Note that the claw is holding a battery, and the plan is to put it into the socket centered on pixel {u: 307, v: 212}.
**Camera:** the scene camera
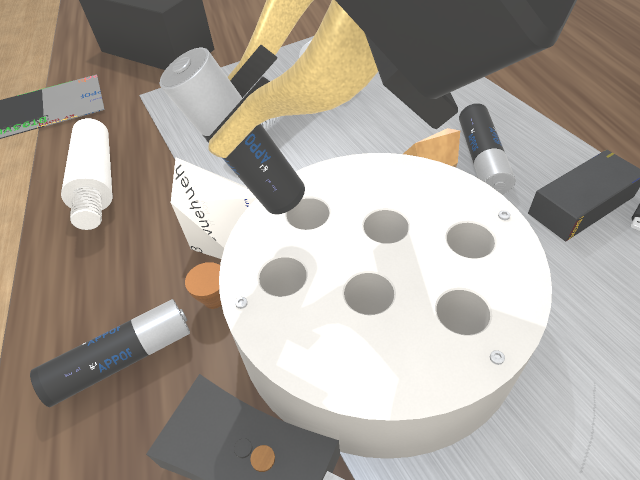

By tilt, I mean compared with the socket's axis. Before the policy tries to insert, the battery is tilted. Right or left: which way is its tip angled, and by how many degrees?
Right, 22 degrees
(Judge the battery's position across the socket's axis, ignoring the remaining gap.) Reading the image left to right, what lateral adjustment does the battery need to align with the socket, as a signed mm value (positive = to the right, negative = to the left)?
+8.6 mm
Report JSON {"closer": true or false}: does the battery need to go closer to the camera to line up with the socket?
{"closer": false}
